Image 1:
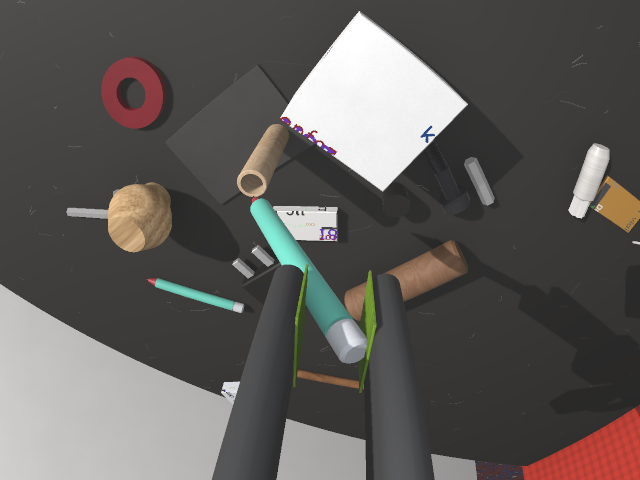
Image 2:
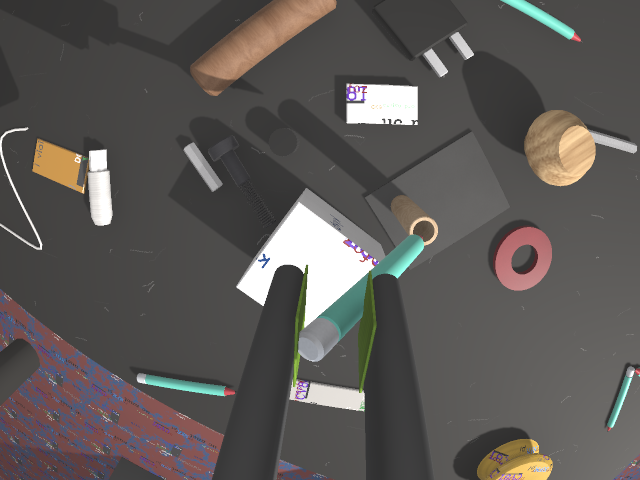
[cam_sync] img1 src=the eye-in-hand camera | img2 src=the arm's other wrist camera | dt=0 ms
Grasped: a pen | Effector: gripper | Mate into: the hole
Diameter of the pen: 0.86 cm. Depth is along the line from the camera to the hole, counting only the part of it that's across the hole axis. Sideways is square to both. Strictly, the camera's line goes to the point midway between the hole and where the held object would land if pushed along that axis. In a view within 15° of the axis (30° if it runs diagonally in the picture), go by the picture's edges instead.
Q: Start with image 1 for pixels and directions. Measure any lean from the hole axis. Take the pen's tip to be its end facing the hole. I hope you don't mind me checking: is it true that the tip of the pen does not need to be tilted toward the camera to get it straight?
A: No
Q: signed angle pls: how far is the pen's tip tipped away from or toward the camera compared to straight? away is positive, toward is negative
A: +19°
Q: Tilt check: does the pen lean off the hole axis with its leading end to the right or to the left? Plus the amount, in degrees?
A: 23° left
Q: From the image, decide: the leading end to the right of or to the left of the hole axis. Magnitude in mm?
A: 3.2 mm right
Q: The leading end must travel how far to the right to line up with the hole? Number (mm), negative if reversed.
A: -3.2
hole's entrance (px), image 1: (251, 184)
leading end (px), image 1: (253, 197)
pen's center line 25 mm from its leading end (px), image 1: (270, 223)
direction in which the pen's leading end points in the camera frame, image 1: [-0.42, -0.50, 0.76]
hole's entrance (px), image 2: (423, 231)
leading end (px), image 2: (422, 236)
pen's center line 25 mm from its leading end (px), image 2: (404, 254)
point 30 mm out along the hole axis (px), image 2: (440, 250)
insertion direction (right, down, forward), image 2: [0.03, -0.29, 0.96]
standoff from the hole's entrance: 10.6 mm
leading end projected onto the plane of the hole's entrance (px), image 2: (417, 230)
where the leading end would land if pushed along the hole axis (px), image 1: (258, 185)
